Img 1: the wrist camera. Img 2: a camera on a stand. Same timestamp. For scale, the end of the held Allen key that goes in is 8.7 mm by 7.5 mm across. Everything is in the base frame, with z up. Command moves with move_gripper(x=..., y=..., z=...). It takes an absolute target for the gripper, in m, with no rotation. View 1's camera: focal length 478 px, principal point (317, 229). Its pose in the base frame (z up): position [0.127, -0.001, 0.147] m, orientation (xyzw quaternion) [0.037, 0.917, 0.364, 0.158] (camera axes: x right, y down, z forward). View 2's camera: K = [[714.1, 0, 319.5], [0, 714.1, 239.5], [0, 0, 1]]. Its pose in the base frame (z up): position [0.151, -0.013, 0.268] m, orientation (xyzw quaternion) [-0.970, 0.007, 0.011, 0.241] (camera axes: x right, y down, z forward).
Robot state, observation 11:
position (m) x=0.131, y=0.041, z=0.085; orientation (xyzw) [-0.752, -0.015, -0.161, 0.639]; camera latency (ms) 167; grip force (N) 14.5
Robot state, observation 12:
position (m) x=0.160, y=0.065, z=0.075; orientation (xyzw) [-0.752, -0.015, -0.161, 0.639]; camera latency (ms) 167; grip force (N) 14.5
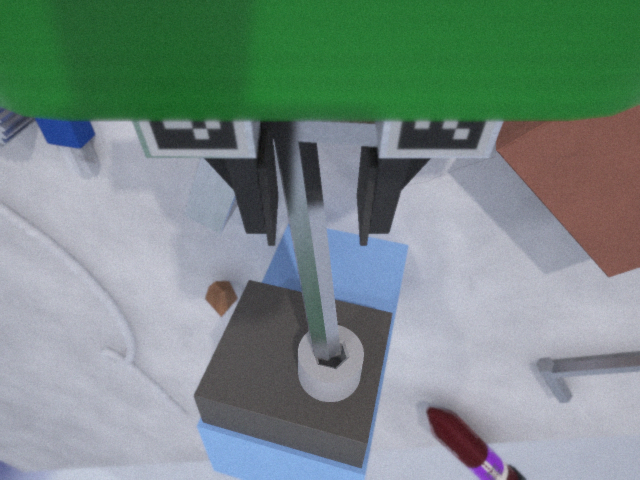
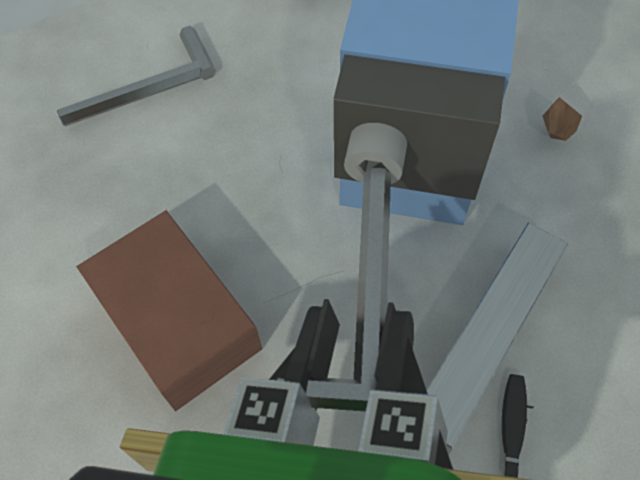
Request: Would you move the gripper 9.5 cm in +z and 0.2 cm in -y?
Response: move_gripper(x=0.160, y=0.063, z=0.170)
